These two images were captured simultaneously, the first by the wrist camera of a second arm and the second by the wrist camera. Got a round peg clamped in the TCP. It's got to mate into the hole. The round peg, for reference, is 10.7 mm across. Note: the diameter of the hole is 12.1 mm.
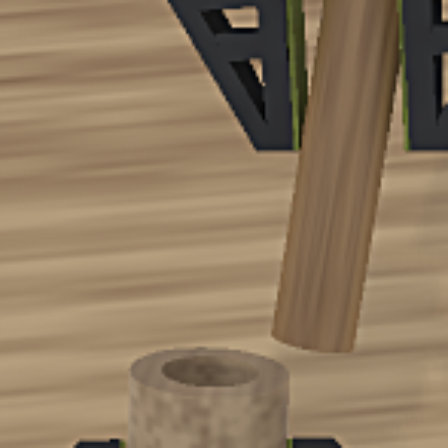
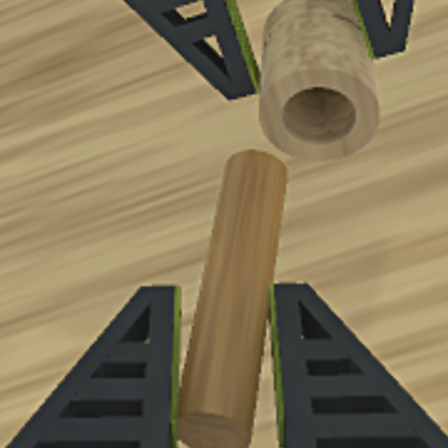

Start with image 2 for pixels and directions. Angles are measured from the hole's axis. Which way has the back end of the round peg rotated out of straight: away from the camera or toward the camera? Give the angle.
Away from the camera, 5°

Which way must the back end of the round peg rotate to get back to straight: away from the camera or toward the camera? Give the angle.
Toward the camera, 5°

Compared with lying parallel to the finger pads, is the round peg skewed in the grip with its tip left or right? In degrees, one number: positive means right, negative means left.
10

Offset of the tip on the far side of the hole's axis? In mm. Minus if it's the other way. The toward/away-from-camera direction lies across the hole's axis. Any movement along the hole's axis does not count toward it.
11

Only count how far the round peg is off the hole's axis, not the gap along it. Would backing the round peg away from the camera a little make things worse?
Yes

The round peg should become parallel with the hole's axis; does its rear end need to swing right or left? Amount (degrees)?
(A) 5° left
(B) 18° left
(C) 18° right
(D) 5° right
D

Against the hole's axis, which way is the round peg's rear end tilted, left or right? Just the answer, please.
left
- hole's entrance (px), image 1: [209, 371]
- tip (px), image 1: [312, 341]
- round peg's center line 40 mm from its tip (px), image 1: [362, 29]
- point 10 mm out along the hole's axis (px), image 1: [212, 291]
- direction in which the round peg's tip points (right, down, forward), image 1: [-0.15, 0.99, 0.09]
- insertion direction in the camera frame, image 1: [-0.03, 0.99, 0.14]
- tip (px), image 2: [256, 172]
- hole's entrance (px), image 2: [318, 116]
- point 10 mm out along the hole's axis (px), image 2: [319, 157]
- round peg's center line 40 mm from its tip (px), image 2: [219, 386]
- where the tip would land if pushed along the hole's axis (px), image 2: [256, 162]
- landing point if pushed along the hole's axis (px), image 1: [311, 358]
